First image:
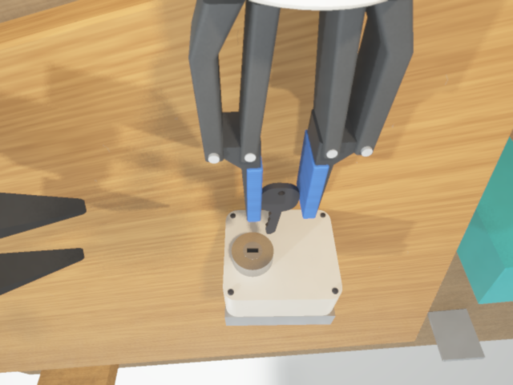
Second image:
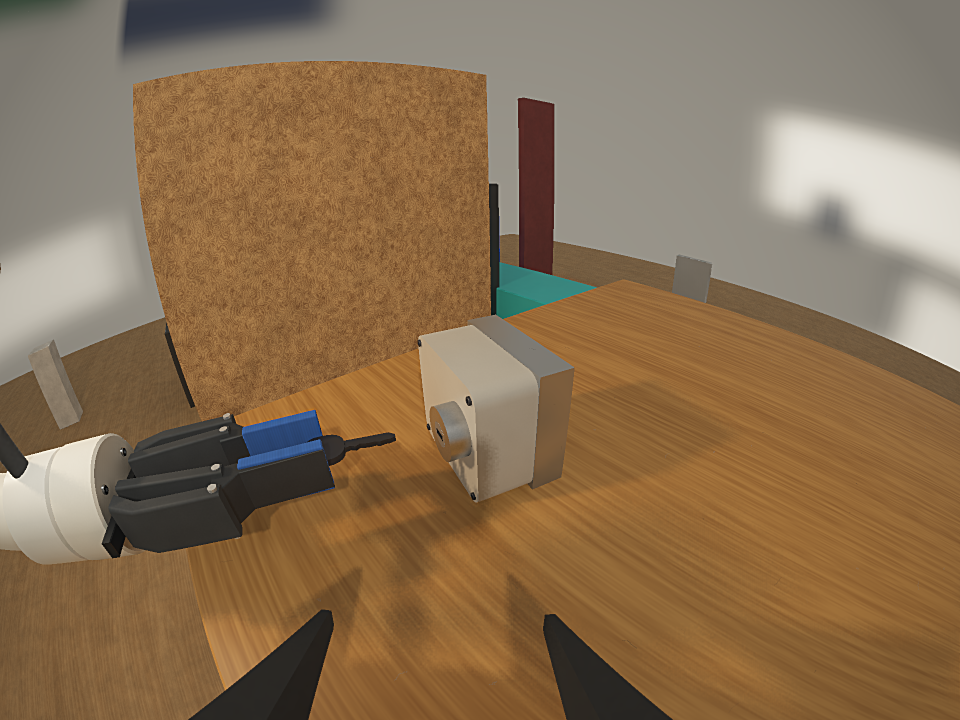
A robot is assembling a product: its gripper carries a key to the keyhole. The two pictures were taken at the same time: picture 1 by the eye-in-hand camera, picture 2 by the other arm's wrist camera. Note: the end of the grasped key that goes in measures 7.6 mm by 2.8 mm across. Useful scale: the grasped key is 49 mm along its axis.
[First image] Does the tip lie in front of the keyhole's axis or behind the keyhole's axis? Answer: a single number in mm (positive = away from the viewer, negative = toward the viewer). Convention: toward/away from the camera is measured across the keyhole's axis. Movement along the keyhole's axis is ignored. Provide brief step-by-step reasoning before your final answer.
The first image: tip at (268, 232), keyhole at (252, 250)
The second image: tip at (395, 437), keyhole at (439, 434)
Let g be the gap along the axis, d the offset away from the first image's camera, and s the offset to the right in the first image
s ≈ 10.1 mm
In the first image it looks 11.7 mm out along the axis: 0.47 g + 0.88 d - 0.04 s = 11.7
In the second image it looks 22.4 mm out along the axis: 0.97 g + 0.16 d + 0.18 s = 22.4
Solving: g = 20.8 mm, d = 2.7 mm
Answer: 2.7
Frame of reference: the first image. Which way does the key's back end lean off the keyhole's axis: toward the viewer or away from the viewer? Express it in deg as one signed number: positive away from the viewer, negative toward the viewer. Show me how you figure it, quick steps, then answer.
Tip at (268, 232)
30 mm back along its center line: (276, 205)
If it were straight, that would be at (270, 205)
The difference has a component of 0.3 px away from the viewer
At about 1.4 px/mm, that's 0.3 / 1.4 = 0.2 mm
Its back end leans asin(0.2 / 30) = 0° that way
Answer: 0
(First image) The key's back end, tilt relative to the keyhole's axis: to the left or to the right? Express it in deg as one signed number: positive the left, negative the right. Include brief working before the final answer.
Tip at (268, 232)
30 mm back along its center line: (276, 205)
If it were straight, that would be at (270, 205)
The difference has a component of 5.9 px to the right
At about 1.72 px/mm, that's 5.9 / 1.72 = 3.4 mm
Its back end leans asin(3.4 / 30) = 7° that way, so its tip points to the left
Answer: -7
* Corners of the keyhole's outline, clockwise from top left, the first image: (246, 248), (258, 248), (258, 252), (246, 252)
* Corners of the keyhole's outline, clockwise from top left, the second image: (436, 427), (442, 436), (442, 441), (437, 432)
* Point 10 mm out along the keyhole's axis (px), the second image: (421, 439)
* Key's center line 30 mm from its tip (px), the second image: (338, 448)
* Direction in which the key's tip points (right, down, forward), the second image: [0.94, -0.17, 0.28]
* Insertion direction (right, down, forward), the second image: [0.90, -0.22, 0.38]
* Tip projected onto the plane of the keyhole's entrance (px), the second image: (433, 426)
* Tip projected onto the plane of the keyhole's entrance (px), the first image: (267, 247)
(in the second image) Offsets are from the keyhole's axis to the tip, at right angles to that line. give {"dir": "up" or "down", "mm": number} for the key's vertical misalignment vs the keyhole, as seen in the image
{"dir": "up", "mm": 4.8}
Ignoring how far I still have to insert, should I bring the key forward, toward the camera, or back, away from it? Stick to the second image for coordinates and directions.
I should bring it forward.
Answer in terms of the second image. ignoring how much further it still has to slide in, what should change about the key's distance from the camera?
make it closer
